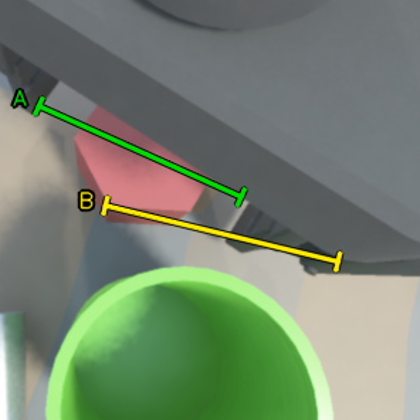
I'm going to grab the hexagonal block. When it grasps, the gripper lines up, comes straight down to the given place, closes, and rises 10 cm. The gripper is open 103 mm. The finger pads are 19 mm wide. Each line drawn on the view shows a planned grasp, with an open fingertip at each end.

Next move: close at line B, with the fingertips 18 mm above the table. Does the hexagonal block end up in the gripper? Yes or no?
No
